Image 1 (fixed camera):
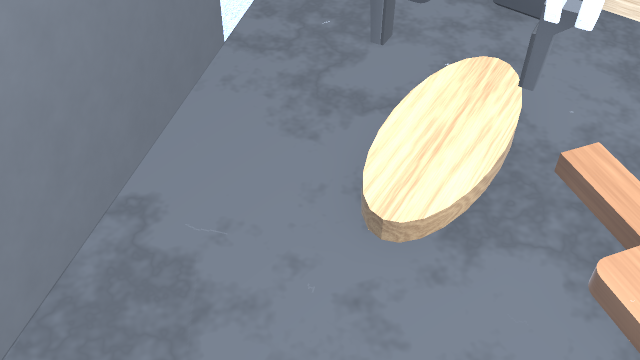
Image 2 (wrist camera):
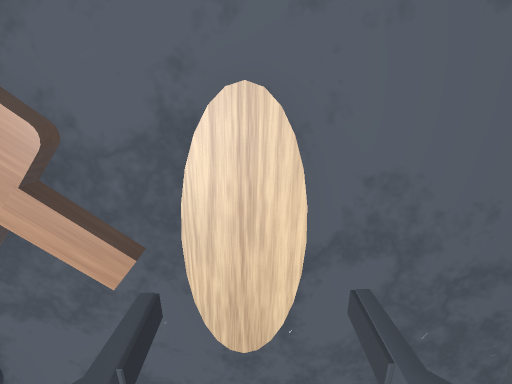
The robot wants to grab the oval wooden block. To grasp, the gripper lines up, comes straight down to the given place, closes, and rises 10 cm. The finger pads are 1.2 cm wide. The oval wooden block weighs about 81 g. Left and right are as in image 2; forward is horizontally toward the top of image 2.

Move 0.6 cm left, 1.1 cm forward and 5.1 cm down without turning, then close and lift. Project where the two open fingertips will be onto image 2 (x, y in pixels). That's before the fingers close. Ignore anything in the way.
(177, 224) and (309, 222)

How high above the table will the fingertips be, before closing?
0.7 cm

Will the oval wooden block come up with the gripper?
Yes.

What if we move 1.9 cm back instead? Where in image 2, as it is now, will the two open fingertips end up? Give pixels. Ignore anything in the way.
(166, 340) and (343, 337)

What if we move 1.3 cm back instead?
(165, 329) and (344, 325)
